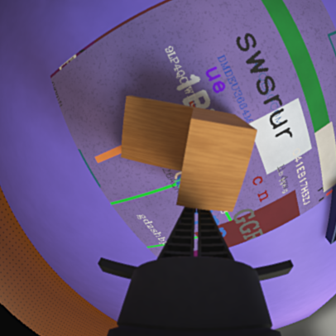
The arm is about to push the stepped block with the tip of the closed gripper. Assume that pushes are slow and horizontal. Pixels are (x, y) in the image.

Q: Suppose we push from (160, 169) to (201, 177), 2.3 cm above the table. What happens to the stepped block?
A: It slides, and turns counterclockwise by about 30° (seen from above).
